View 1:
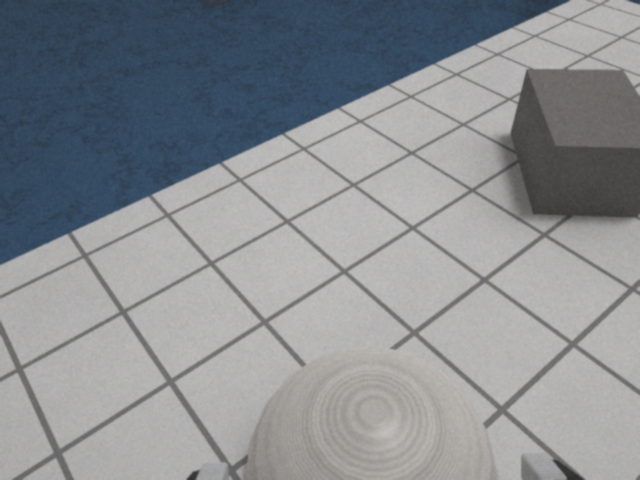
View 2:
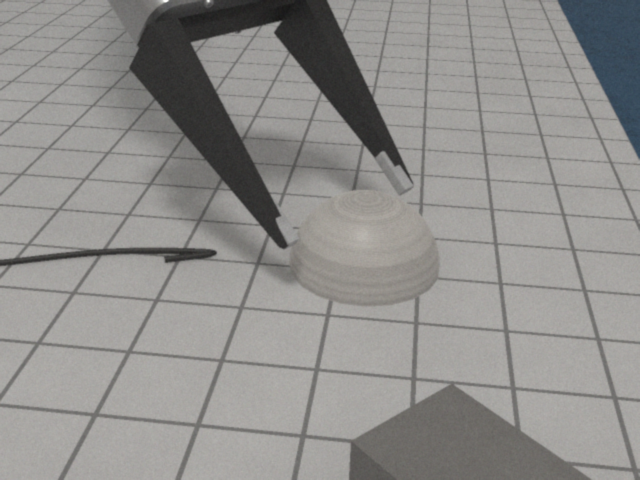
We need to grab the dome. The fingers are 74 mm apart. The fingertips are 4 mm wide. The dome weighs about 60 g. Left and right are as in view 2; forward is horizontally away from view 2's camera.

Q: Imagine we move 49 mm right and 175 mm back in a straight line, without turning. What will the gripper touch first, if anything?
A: The dome
